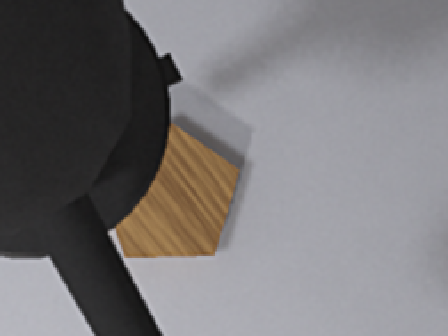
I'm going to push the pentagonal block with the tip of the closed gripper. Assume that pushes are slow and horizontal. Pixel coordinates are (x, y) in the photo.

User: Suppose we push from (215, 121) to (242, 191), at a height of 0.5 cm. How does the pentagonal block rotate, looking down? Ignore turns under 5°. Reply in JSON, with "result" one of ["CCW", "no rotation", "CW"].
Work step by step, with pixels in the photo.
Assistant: In the photo, it goes mostly down.
The center of mass is at (167, 195).
The push's line passes right of the center of mass.
Pushing down, right of the center of mass, turns it clockwise.
Answer: {"result": "CW"}
